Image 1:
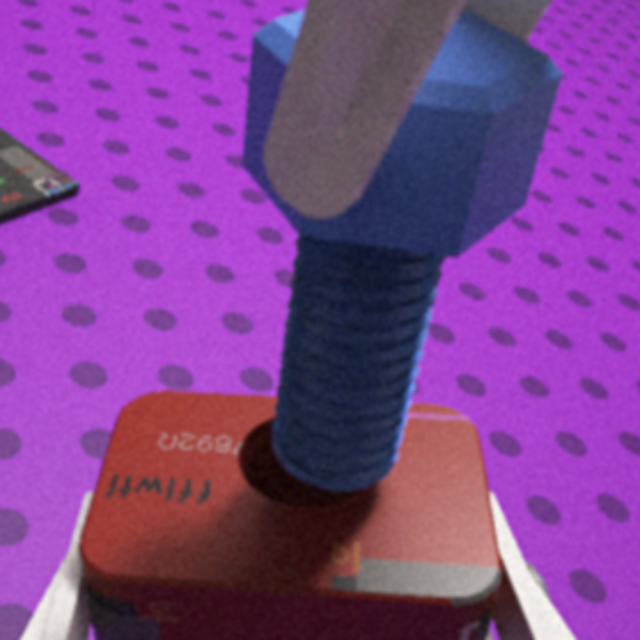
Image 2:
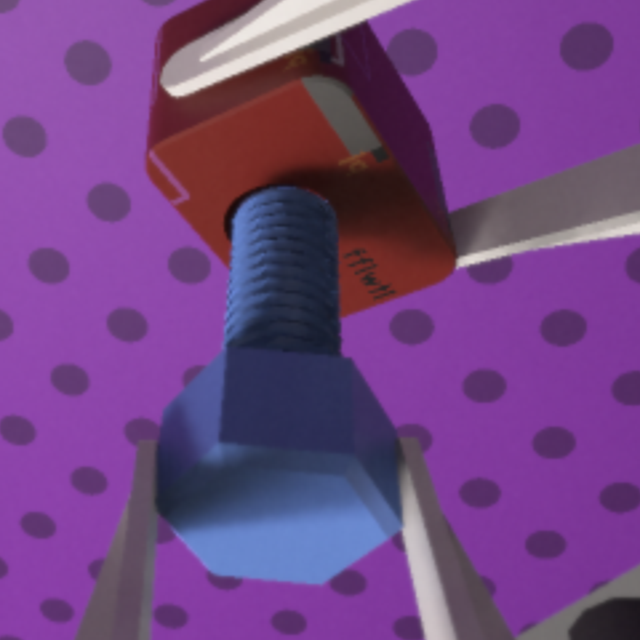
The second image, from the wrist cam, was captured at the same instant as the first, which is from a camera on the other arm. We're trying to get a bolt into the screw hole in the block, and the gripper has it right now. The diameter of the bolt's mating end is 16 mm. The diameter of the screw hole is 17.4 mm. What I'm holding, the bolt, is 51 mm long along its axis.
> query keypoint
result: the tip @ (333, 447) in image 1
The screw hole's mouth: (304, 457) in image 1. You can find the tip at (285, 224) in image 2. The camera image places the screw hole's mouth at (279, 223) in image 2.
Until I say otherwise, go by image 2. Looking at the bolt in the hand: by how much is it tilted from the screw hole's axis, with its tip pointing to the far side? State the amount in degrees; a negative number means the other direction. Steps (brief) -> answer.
If it were straight, the bolt would be seen about 46° from end-on
It's seen about 42° from end-on
Its tail end leans 46 - 42 = 4° to the near side, so its tip points to the far side
Answer: 4
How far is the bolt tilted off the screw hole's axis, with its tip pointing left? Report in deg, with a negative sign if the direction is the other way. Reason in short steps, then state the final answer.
Tip at (285, 224)
50 mm back along its center line: (276, 519)
If it were straight, that would be at (302, 536)
The difference has a component of 24.9 px left
At about 8.8 px/mm, that's 24.9 / 8.8 = 2.8 mm
Its tail end leans asin(2.8 / 50) = 3° that way, so its tip points right
Answer: -3
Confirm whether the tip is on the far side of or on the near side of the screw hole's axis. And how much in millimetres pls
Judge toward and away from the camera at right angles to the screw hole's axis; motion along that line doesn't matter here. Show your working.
Image 2: tip at (285, 224), screw hole at (279, 223)
Image 1: tip at (333, 447), screw hole at (304, 457)
Let g be the gap along the axis, d the offset away from image 2's camera, and s the offset to the right in image 2
s ≈ 1.0 mm
In image 2 it looks 0.2 mm out along the axis: 0.72 g + 0.7 d = 0.2
In image 1 it looks 3.6 mm across the axis (right is positive): -0.89 d - 0.46 s = 3.6
Solving: g = 4.7 mm, d = -4.6 mm
Answer: 4.6 mm to the near side
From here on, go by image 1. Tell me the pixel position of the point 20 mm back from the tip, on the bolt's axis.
(357, 315)
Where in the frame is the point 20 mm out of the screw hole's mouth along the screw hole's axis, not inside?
(308, 332)
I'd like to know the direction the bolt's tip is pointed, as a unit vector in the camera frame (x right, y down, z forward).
[-0.08, 0.82, 0.57]
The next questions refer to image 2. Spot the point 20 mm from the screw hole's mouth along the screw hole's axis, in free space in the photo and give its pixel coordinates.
(283, 325)
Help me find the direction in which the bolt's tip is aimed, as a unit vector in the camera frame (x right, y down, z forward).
[0.07, -0.64, 0.77]
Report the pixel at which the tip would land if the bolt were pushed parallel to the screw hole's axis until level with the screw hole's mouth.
(284, 202)
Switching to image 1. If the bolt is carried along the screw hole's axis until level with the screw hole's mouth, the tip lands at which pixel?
(332, 474)
